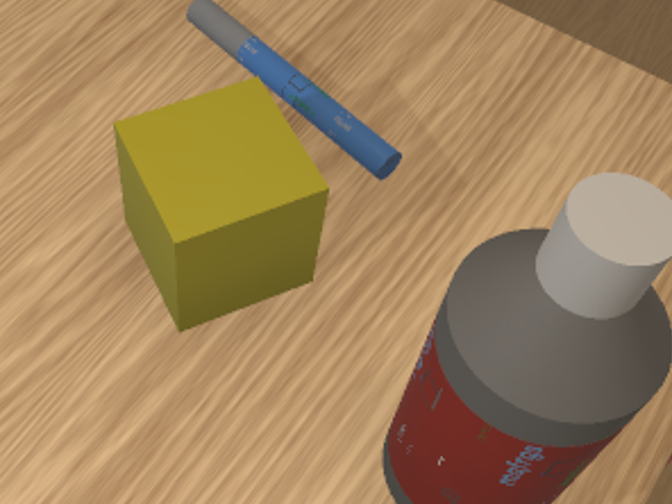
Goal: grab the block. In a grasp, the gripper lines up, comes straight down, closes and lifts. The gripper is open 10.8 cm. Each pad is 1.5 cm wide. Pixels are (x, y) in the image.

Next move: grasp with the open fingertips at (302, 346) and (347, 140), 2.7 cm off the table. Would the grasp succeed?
No.
